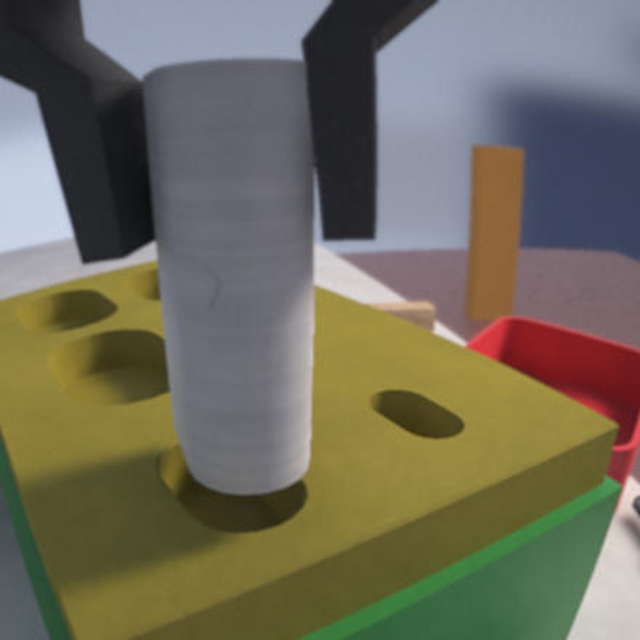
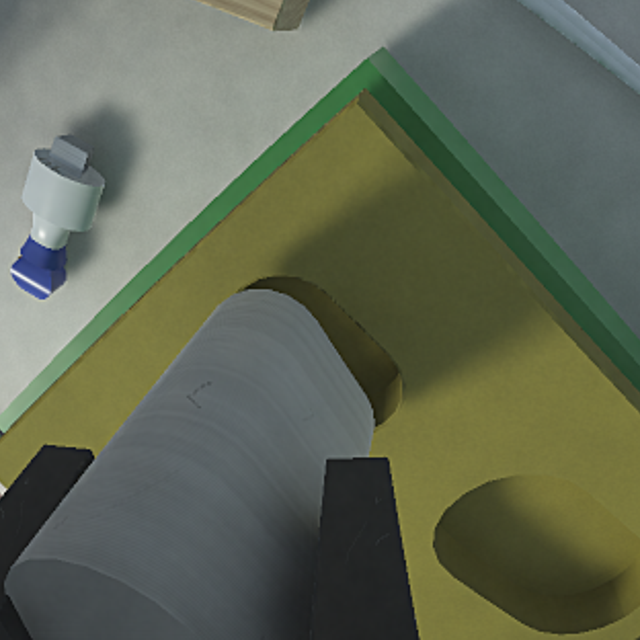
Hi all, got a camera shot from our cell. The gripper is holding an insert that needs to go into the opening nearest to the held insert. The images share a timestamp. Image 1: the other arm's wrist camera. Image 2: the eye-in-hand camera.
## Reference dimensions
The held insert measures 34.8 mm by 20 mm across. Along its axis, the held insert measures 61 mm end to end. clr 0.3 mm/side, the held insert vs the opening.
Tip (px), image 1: (237, 436)
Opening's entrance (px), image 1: (227, 475)
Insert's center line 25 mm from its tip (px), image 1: (231, 300)
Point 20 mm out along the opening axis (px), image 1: (216, 375)
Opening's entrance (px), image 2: (314, 361)
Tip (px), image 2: (290, 382)
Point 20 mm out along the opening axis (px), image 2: (296, 424)
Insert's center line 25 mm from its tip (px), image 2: (250, 473)
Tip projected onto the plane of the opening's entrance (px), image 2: (298, 357)
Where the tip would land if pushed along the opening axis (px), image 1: (241, 478)
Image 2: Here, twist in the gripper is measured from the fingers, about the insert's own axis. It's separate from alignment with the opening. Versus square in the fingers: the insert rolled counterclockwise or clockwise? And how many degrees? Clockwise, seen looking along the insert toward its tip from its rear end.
27° counterclockwise
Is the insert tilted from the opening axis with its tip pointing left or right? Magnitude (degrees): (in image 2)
3° right
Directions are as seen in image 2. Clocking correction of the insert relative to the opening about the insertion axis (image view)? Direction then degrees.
CCW 13 deg
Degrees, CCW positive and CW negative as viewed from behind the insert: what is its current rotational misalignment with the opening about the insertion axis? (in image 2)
-13°
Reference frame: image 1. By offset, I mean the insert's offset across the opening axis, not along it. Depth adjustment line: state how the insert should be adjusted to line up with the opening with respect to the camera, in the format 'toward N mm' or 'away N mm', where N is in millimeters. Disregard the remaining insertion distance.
away 1.4 mm
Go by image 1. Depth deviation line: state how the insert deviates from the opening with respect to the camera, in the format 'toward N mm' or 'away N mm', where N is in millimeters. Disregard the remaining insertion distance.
toward 1.4 mm
